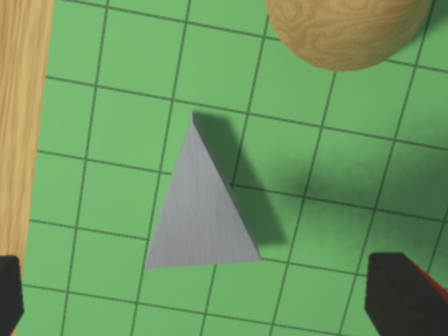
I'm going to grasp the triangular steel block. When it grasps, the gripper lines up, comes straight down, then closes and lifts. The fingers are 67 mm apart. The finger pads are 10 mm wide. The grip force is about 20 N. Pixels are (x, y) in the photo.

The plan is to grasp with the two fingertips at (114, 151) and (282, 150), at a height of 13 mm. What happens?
It's held firmly, and lifts cleanly.
